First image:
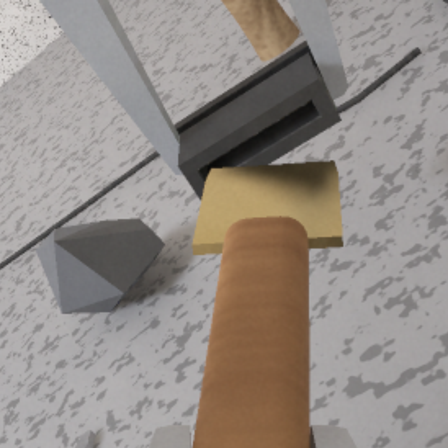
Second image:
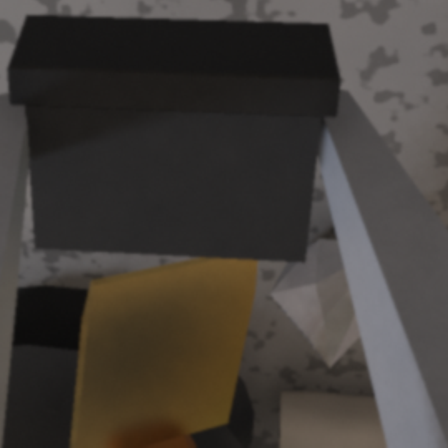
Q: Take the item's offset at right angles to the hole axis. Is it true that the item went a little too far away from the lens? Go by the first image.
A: Yes

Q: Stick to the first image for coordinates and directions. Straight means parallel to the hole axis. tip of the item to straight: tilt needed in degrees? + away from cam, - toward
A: +2°

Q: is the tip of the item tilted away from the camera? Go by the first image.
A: no

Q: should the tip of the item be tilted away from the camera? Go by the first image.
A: yes

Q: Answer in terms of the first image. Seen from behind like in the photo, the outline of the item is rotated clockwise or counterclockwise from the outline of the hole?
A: clockwise

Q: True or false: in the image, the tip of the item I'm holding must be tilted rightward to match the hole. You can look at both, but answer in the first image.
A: False

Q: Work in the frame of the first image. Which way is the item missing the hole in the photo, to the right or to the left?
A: It's missing it to the right.
